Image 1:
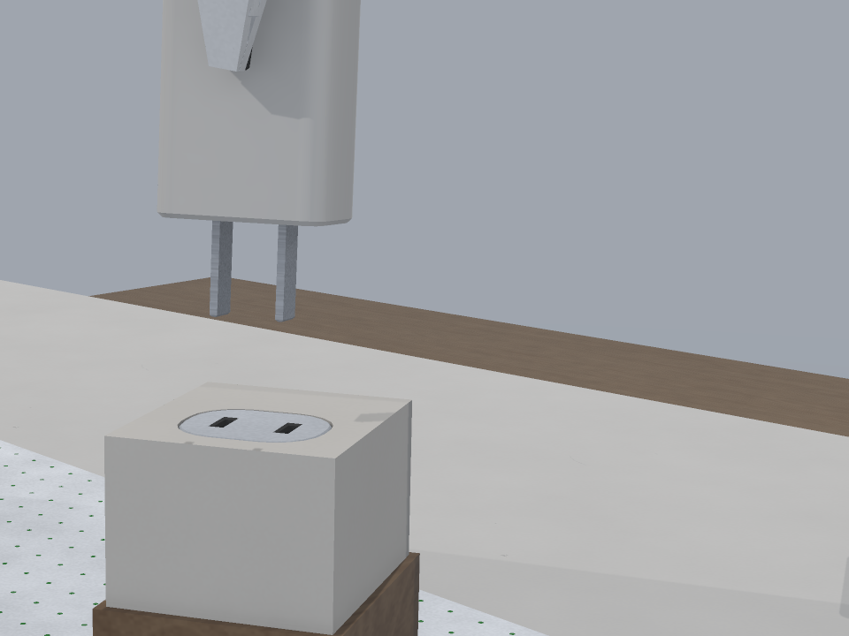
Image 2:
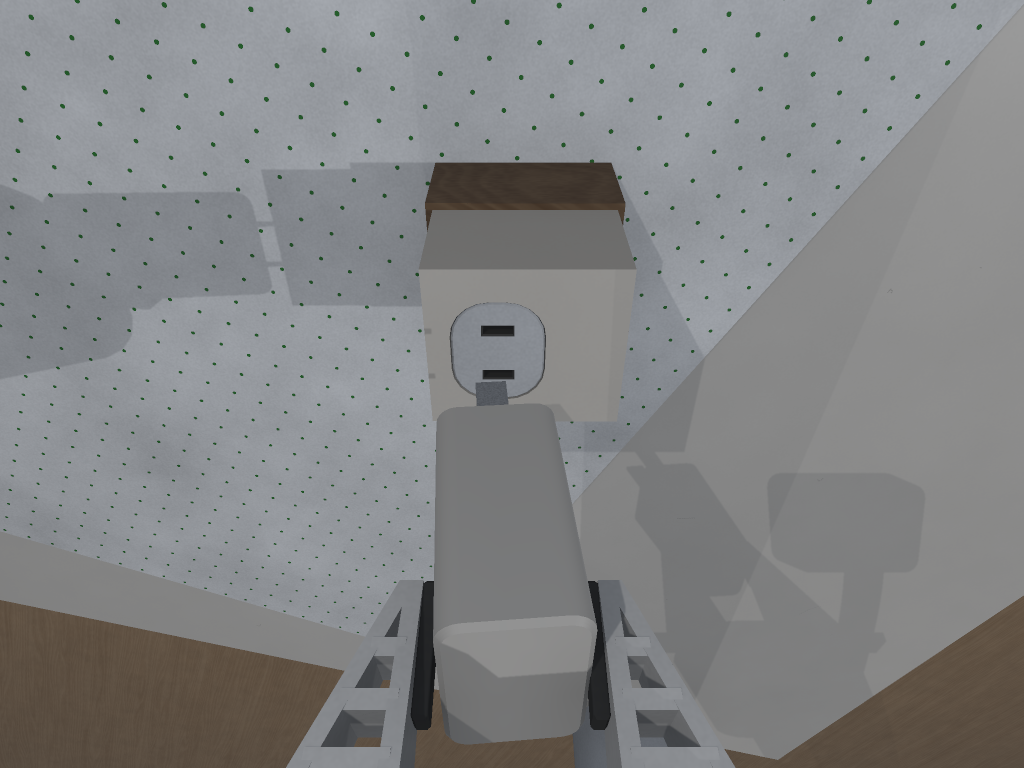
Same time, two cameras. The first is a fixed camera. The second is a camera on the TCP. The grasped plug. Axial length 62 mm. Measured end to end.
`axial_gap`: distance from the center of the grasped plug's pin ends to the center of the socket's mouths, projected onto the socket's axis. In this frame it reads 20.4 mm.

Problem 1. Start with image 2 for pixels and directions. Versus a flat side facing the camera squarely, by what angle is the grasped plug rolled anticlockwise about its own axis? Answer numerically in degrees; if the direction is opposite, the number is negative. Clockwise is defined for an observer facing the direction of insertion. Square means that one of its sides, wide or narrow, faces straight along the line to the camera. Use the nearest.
-3
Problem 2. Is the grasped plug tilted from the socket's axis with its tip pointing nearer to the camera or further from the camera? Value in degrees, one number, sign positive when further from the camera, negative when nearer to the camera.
0
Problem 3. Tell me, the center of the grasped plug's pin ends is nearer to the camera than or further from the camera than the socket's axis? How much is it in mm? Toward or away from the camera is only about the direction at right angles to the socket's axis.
0 mm
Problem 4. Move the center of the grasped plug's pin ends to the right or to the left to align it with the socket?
right
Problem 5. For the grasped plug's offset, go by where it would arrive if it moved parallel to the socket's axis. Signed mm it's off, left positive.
1 mm
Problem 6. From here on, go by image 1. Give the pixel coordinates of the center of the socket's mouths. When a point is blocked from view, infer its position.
(255, 425)
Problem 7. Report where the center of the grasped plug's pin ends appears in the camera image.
(252, 317)
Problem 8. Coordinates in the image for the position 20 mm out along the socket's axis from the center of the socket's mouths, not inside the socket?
(256, 319)
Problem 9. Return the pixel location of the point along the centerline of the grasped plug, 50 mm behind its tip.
(261, 41)
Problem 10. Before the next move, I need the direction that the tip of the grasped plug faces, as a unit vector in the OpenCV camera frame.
[-0.04, 0.99, 0.11]
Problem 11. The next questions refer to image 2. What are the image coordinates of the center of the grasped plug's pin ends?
(491, 407)
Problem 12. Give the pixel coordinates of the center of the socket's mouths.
(498, 353)
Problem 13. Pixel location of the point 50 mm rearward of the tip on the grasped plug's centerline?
(509, 613)
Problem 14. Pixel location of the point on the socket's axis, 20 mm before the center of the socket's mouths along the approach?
(496, 407)
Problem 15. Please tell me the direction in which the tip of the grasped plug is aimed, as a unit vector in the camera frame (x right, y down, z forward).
[-0.08, -0.61, 0.79]
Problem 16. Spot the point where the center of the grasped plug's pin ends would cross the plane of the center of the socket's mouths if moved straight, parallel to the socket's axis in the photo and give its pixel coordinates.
(493, 352)
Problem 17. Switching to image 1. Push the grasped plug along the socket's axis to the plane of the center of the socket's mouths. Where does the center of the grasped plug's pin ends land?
(251, 426)
